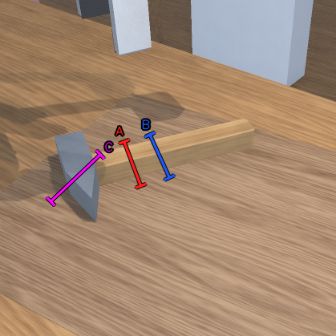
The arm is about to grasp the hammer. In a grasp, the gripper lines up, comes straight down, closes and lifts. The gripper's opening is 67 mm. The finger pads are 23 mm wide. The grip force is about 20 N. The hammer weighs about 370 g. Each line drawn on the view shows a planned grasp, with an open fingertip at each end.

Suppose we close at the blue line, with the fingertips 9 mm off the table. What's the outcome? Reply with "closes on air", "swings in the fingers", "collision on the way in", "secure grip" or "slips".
secure grip
